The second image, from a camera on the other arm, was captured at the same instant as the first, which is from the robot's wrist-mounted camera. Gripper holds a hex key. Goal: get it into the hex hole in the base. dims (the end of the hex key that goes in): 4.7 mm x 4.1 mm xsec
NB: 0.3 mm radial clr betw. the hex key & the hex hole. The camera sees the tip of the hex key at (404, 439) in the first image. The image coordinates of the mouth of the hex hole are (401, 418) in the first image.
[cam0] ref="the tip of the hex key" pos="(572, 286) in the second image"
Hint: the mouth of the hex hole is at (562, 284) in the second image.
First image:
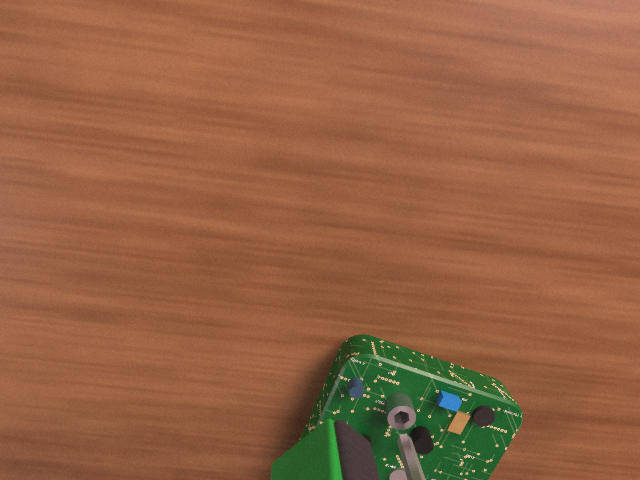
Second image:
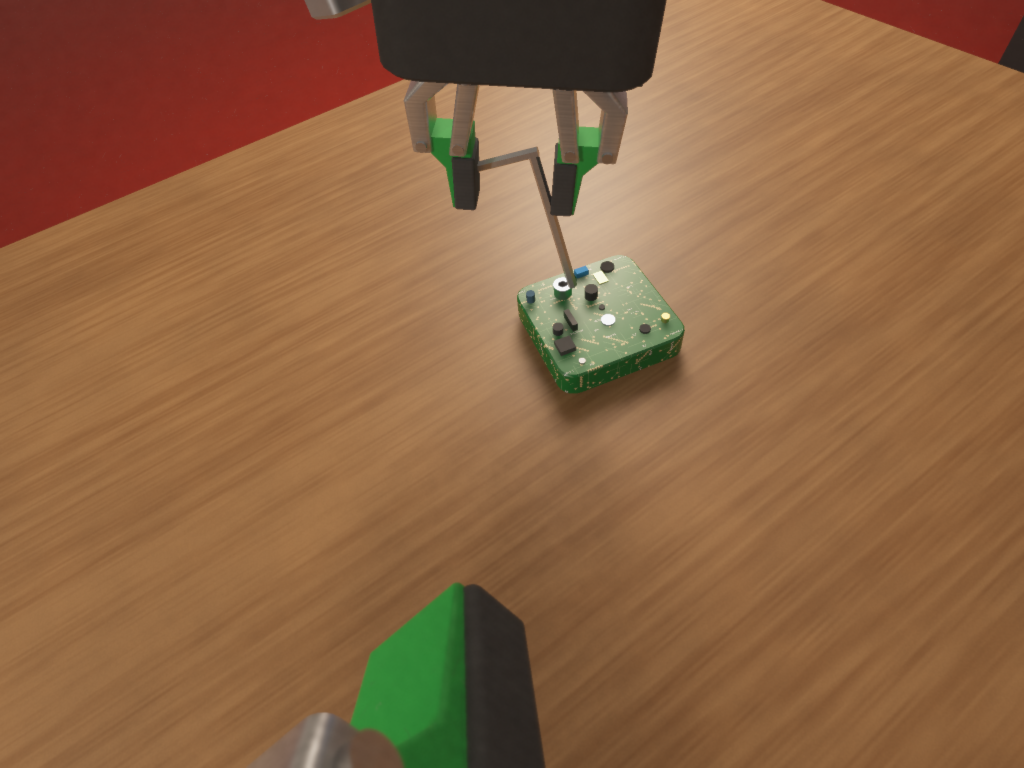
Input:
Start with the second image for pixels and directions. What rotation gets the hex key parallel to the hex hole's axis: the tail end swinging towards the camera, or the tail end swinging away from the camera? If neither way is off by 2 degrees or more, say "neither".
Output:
towards

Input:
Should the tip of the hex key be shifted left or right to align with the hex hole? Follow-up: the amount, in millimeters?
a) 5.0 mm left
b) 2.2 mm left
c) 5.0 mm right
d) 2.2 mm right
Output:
a

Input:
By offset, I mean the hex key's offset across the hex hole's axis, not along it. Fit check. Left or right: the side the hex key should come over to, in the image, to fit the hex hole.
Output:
Left

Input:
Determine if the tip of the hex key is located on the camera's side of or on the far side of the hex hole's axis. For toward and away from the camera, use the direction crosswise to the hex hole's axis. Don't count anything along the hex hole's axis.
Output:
camera's side

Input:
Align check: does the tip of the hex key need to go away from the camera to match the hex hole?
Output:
yes
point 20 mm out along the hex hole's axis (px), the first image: (415, 466)
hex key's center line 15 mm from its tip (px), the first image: (411, 465)
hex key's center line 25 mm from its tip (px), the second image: (560, 244)
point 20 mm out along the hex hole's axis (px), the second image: (561, 254)
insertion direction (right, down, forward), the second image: [0.08, 0.60, 0.79]
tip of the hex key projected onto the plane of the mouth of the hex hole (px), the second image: (572, 289)
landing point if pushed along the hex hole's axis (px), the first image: (402, 434)

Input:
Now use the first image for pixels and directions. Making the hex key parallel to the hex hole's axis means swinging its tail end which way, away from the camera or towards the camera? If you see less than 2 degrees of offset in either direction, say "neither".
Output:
away

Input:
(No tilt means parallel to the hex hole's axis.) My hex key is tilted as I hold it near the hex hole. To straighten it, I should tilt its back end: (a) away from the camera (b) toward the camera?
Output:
a
